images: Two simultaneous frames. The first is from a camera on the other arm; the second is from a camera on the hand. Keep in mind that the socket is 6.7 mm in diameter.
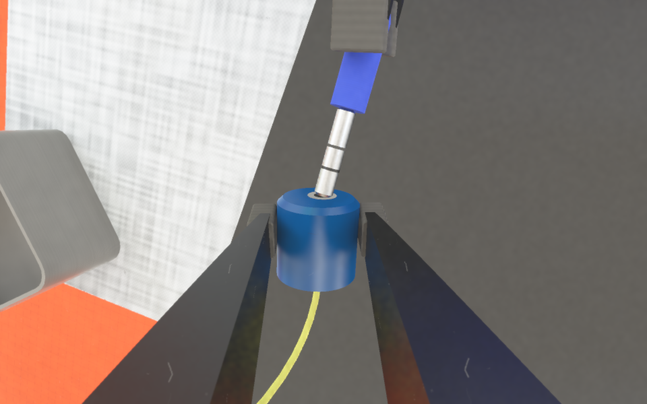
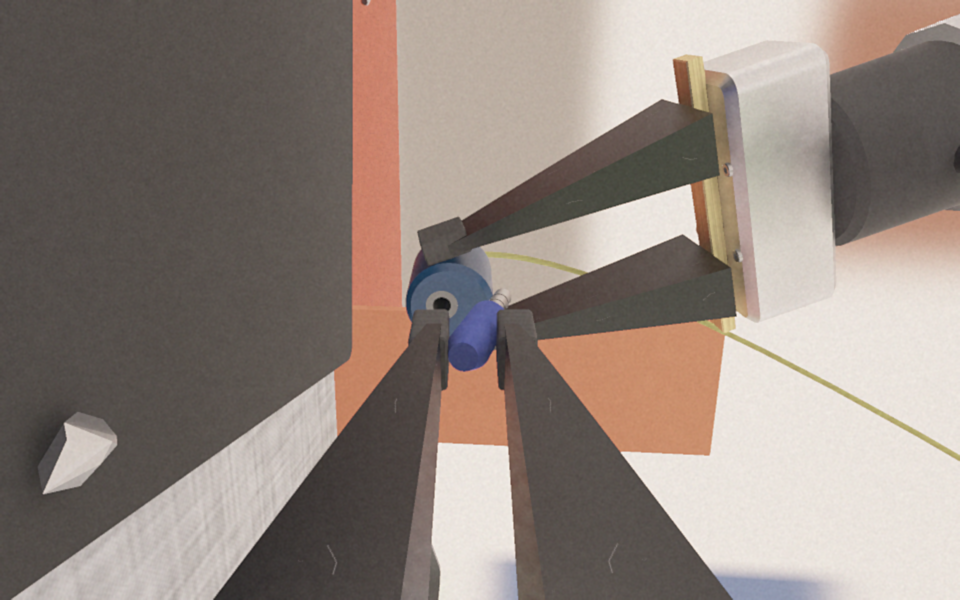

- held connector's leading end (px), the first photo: (322, 195)
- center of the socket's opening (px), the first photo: (322, 195)
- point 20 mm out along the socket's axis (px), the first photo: (324, 145)
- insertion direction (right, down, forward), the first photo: [-0.04, 0.95, 0.30]
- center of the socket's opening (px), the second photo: (441, 305)
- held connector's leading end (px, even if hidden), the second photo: (503, 296)
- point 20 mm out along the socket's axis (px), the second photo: (439, 330)
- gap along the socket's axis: 6.4 mm
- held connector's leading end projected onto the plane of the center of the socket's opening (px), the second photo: (502, 289)
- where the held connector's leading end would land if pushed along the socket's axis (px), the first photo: (322, 213)
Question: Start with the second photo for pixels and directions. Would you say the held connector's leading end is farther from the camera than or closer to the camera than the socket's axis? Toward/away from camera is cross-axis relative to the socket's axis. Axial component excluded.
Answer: closer
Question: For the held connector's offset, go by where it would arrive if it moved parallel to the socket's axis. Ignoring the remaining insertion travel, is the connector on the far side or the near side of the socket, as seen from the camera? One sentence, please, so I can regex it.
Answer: It is on the near side.
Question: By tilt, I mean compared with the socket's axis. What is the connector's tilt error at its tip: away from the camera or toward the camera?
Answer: The tip is off by 11° away from the camera.
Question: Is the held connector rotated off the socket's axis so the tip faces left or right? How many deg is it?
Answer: right, 11°
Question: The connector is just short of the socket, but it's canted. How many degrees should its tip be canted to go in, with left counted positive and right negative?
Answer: +11°
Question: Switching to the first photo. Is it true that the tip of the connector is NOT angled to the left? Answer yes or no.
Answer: no
